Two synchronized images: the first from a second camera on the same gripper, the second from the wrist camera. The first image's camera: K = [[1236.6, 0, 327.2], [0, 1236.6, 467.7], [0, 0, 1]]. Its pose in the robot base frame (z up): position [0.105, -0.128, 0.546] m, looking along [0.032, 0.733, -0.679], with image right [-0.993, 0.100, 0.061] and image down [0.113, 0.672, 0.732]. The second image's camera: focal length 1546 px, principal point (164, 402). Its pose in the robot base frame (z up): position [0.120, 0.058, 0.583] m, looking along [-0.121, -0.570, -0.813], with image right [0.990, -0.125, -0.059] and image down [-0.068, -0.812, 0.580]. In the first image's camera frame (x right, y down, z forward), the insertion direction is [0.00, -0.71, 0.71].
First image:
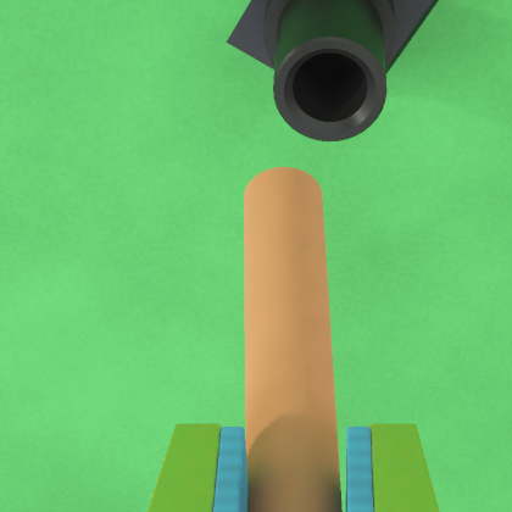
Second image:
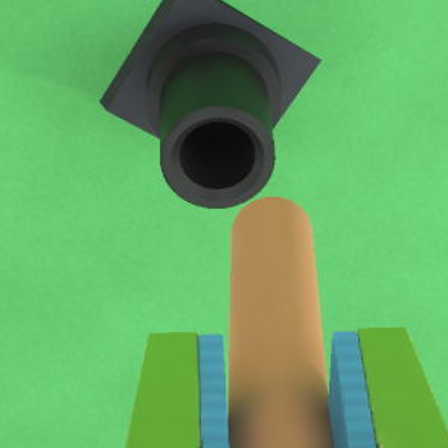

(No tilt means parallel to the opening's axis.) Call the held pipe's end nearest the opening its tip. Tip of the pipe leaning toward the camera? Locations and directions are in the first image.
Yes
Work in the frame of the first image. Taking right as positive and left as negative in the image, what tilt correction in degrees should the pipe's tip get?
3°
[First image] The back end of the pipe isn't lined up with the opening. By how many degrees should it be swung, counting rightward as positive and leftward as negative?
-3°
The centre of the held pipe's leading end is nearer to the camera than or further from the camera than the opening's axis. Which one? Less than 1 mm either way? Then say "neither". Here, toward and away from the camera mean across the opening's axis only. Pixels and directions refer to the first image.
Further
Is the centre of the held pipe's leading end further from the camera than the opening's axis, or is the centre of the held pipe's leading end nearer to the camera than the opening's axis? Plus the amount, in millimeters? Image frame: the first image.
Further, 2 mm
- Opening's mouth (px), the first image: (330, 92)
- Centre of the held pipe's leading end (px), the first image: (283, 197)
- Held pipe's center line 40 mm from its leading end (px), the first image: (291, 447)
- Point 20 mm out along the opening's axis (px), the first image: (330, 168)
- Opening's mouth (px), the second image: (217, 160)
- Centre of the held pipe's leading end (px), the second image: (271, 234)
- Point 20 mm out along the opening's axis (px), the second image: (222, 236)
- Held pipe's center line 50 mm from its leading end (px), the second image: (279, 436)
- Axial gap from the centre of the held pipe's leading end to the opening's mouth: 23 mm
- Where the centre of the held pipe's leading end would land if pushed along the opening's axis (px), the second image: (261, 144)
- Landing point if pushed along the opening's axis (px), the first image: (287, 106)
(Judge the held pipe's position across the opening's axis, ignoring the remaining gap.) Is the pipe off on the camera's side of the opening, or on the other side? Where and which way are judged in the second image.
the camera's side
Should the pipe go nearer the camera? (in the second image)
No
